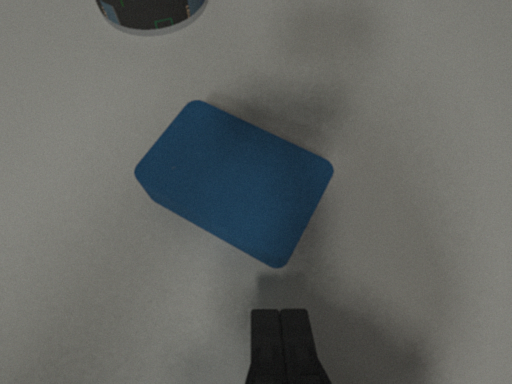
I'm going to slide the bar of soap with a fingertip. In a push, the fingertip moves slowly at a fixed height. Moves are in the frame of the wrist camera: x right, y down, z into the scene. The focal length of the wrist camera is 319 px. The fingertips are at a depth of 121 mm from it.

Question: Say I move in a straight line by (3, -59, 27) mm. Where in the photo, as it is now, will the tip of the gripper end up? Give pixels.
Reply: (281, 175)

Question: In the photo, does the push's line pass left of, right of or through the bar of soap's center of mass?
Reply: Right of it

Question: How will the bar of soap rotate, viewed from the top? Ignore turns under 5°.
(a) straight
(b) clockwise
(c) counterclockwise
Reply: c

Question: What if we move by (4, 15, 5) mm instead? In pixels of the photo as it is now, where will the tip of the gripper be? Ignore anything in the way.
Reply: (286, 361)
